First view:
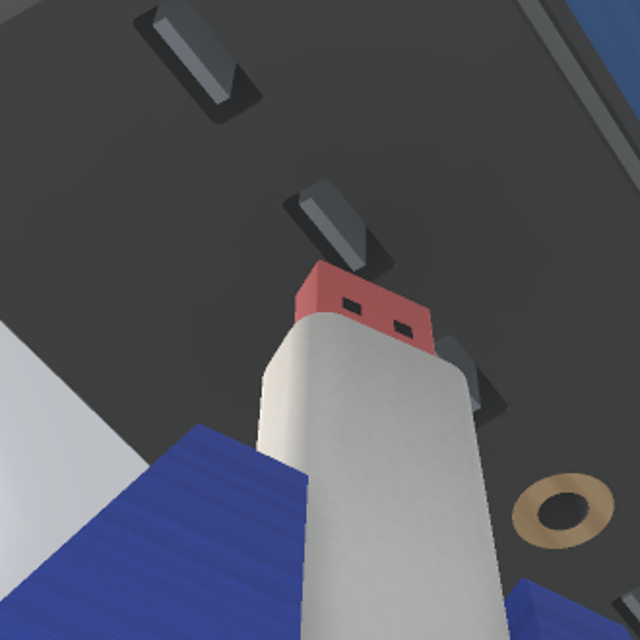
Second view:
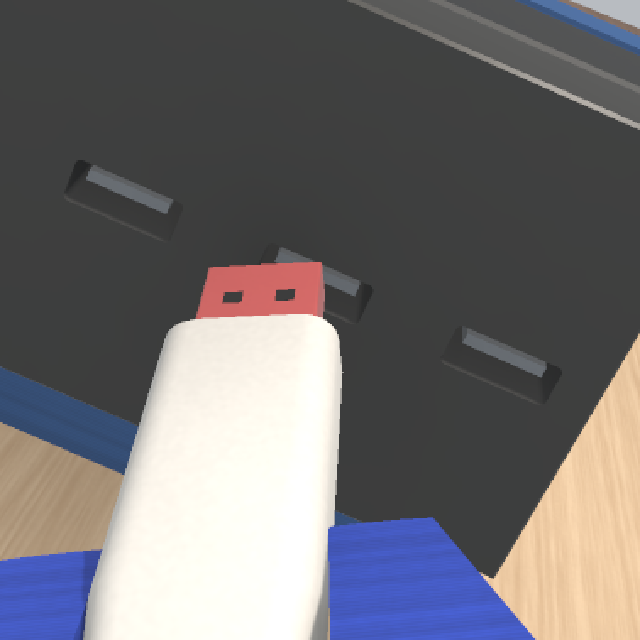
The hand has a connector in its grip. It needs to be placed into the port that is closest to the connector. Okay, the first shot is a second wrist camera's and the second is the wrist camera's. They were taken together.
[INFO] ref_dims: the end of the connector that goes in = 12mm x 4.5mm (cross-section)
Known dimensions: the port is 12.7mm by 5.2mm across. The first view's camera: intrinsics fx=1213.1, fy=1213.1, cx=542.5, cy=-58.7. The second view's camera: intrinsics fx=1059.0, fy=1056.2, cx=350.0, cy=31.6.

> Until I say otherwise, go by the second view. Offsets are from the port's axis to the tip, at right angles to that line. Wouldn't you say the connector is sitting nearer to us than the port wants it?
Yes

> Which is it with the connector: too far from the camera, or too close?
Too close to the camera, 1.2 mm.
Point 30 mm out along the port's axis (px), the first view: x=335, y=491
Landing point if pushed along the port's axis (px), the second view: x=273, y=261
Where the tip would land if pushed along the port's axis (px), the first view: x=363, y=272
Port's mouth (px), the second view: x=313, y=284
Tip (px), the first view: x=363, y=302
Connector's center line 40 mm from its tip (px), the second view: x=209, y=616
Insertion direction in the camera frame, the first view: [-0.14, -0.40, 0.90]
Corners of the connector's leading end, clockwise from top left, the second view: x=208, y=266, x=321, y=260, x=325, y=295, x=214, y=301

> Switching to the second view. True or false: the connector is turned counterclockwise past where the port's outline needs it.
True

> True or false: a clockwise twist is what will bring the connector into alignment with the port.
True
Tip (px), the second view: x=267, y=280
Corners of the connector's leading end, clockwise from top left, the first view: x=319, y=257, x=430, y=308, x=406, y=345, x=294, y=295
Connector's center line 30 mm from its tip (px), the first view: x=373, y=538
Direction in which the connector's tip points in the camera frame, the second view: [0.03, -0.38, 0.92]

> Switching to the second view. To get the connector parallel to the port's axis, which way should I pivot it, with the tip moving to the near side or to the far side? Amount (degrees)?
Far side, 5.7°

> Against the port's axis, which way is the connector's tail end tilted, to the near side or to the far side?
Far side

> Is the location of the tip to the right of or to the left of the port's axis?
Left
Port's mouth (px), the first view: x=340, y=235
